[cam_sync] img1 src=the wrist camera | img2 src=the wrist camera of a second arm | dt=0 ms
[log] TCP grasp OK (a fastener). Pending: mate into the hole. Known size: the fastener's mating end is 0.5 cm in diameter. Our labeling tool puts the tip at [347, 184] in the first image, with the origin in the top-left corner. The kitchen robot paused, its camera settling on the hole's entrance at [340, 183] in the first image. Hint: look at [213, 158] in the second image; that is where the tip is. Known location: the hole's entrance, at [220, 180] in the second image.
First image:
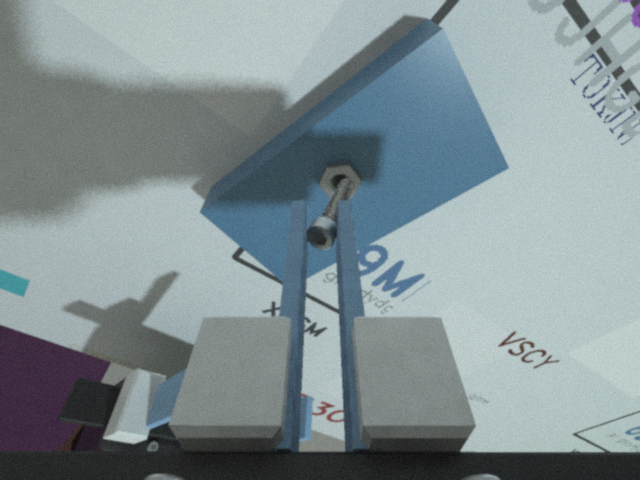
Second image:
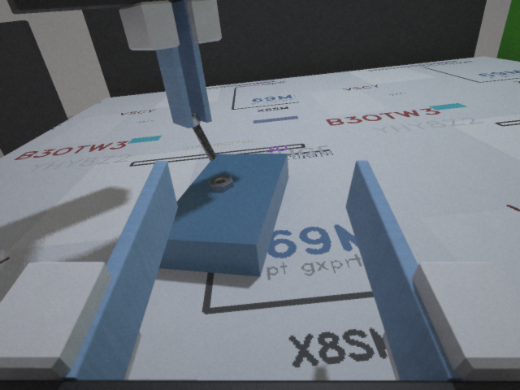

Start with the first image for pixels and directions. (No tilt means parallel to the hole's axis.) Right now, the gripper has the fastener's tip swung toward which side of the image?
Right
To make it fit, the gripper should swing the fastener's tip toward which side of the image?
Left
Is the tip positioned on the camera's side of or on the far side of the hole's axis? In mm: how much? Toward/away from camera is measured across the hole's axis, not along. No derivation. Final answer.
Camera's side, 6.4 mm
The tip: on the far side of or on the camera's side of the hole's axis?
Camera's side
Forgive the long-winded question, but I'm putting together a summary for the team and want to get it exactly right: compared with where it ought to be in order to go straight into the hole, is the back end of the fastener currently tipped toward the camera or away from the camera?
Toward
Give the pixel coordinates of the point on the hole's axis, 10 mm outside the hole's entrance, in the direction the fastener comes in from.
[341, 198]
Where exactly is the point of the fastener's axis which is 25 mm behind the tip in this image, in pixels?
[324, 229]
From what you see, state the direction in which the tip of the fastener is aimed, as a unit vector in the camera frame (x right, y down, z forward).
[0.31, -0.60, 0.74]
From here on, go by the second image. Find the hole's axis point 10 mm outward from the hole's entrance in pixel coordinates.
[218, 165]
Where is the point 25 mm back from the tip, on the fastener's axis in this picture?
[194, 123]
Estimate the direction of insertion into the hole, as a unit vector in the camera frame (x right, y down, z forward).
[0.10, 0.86, 0.49]
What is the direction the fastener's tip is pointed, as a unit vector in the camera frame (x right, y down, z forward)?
[0.33, 0.71, 0.62]
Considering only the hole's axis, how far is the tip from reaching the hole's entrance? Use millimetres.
12.2 mm
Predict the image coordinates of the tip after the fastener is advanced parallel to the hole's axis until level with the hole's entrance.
[216, 176]
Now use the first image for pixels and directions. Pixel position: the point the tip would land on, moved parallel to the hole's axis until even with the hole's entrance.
[345, 166]
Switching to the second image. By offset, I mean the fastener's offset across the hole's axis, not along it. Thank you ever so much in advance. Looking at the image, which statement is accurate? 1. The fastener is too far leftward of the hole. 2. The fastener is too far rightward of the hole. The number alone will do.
1
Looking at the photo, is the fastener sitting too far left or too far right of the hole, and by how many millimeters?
Too far left, 2.0 mm
